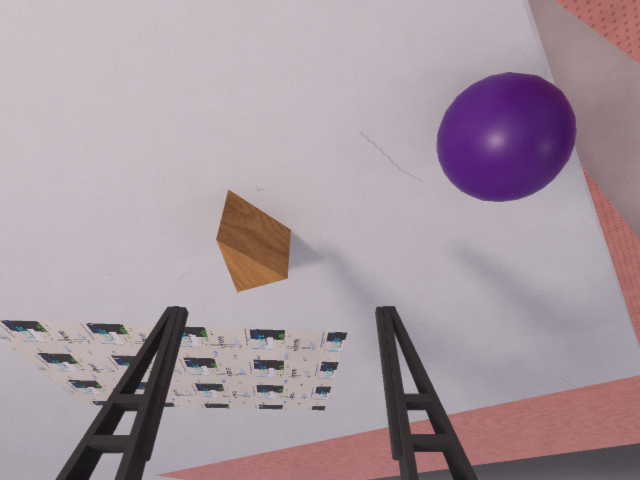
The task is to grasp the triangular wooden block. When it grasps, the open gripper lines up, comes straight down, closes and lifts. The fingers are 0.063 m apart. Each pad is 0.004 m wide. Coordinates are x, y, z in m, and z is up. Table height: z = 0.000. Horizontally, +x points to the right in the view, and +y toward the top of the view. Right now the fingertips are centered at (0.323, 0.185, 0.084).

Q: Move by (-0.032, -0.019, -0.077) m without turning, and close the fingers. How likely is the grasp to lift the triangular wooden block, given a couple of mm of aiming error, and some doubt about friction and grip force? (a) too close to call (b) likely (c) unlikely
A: a
